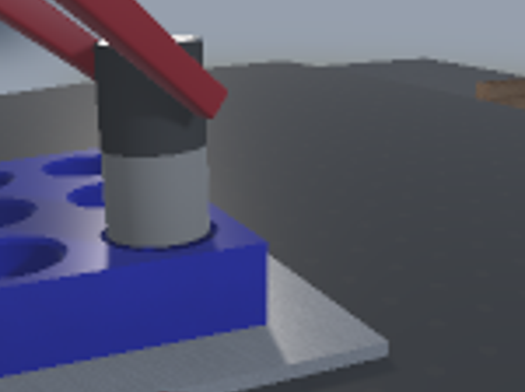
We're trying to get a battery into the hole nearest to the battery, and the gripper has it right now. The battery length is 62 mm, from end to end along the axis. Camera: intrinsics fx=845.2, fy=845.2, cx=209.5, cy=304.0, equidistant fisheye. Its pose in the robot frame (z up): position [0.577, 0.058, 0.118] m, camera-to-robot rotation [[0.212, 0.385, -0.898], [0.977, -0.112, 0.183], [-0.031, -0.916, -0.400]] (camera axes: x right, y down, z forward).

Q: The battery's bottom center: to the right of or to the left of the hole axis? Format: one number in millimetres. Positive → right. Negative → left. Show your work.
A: Bottom at (158, 230), hole at (159, 231)
Gap along the axis ≈ 0.2 mm
Pushed straight in, it lands at (158, 231)
Its miss has a component of 1.4 px left
Scale that way ≈ 3.12 px/mm
Offset = 1.4 / 3.12 = 0.4 mm
So: -0.4
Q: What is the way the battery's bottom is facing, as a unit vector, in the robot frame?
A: [0.00, 0.00, -1.00]
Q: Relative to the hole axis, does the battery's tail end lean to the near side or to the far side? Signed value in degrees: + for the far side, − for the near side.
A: 0
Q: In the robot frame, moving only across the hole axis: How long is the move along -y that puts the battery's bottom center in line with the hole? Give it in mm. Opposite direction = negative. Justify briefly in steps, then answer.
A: Move right ≈ 0.4 mm, along [0.14, 0.99, 0.00]
Move to the far side ≈ 0.0 mm, along [-0.99, 0.14, 0.00]
y: 0.4 × 0.99 + 0.0 × 0.14 = 0.4 mm
So: -0.4
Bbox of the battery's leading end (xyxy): [107, 215, 209, 248]
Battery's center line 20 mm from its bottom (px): (154, 170)
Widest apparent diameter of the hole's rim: 107 px
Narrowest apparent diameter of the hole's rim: 34 px
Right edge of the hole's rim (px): (213, 228)
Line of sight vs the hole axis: 72 degrees
